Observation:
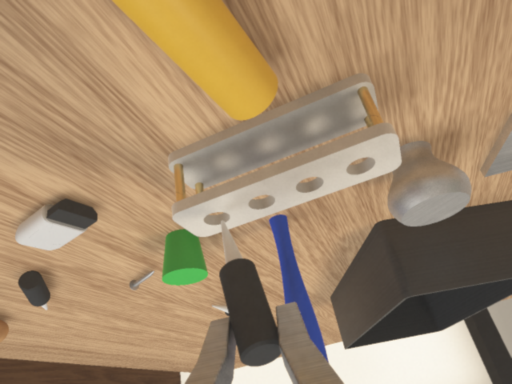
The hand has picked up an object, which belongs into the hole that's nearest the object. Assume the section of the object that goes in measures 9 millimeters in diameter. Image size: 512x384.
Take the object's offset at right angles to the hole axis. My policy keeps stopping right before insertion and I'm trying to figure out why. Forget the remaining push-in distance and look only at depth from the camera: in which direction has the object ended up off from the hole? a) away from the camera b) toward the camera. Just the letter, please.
b
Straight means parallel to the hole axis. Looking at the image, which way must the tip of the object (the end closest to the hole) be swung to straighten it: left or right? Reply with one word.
right
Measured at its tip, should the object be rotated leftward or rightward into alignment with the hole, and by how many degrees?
Rightward, 5.6°
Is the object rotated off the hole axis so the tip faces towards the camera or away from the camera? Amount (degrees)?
away, 19.4 deg
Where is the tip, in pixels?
[222, 221]
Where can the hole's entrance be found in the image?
[216, 218]
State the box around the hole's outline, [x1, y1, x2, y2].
[203, 212, 230, 225]
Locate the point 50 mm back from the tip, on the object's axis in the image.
[247, 306]
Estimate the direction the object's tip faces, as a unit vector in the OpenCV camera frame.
[-0.27, -0.60, 0.76]
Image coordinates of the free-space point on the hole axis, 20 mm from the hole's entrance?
[221, 254]
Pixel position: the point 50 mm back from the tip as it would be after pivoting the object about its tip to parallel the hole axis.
[237, 326]
